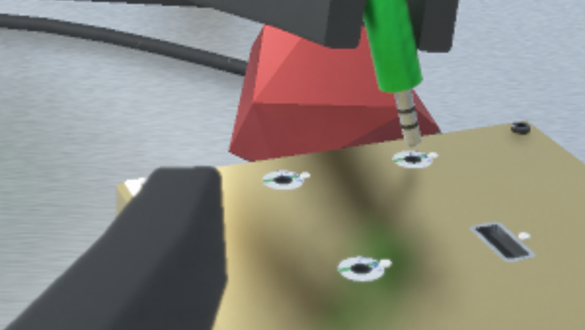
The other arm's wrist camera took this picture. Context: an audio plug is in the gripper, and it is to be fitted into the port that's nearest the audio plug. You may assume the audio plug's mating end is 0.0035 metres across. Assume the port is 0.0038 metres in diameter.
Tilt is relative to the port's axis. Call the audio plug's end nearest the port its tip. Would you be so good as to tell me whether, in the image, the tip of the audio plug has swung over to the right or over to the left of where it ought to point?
It has swung 15° over to the right.
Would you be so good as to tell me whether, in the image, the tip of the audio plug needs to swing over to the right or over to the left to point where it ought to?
It needs to swing 15° over to the left.
